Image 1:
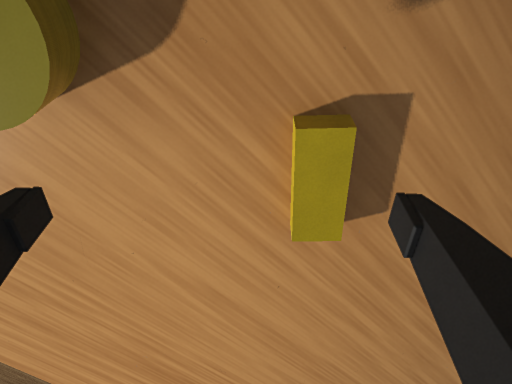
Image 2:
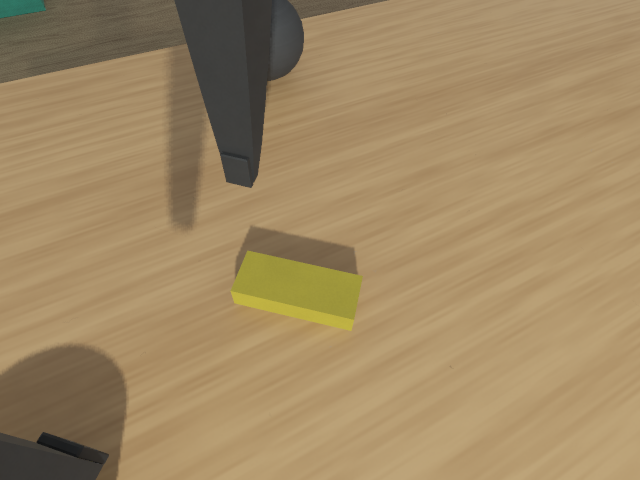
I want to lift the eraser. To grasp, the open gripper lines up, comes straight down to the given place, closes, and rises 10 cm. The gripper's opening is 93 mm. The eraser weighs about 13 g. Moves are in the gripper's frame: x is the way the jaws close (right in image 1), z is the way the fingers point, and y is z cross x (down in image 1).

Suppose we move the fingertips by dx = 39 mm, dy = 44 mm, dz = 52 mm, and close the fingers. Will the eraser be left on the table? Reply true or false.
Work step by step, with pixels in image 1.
Open fingertips: (219, 213) and (422, 216)
Their height above the table: 6 mm
Way in: clear.
The fingers overlap it by 6 mm from their tips.
Width at the pads: 22 mm
Once gripped, the pads press on it head-on.
Weight: about 13 g
Center of mass: (318, 182), 18 mm horizontally from the middle of where it's gripped
The pads can hold that.
Answer: false

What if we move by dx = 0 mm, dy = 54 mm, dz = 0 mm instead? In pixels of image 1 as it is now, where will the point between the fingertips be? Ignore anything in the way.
(226, 326)

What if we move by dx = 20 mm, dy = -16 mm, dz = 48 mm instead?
(286, 89)
